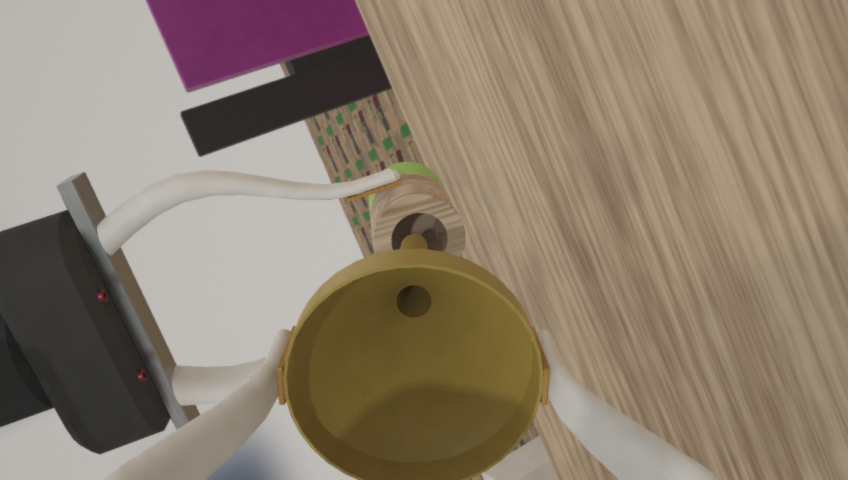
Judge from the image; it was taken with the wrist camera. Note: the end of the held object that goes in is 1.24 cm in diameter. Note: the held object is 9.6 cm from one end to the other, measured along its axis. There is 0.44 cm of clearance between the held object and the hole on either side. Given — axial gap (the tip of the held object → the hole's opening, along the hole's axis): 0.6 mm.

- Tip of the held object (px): (414, 246)
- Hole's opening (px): (419, 240)
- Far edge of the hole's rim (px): (426, 265)
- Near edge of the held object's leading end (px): (410, 234)
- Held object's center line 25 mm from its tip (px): (414, 271)
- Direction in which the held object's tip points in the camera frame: [-0.01, -0.33, 0.94]
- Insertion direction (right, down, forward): [-0.10, -0.32, 0.94]
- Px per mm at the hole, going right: 2.7
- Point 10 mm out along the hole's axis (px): (422, 248)
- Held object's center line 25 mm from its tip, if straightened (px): (420, 270)
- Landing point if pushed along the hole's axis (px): (414, 246)
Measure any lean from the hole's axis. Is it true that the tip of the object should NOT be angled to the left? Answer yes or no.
no
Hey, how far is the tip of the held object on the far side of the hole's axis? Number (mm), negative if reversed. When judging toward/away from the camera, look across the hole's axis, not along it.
1.7
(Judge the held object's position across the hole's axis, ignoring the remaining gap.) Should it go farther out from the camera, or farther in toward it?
Farther in toward the camera, 1.7 mm.
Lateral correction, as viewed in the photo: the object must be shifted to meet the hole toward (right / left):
Right
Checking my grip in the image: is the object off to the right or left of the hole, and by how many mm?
Left, 2.6 mm
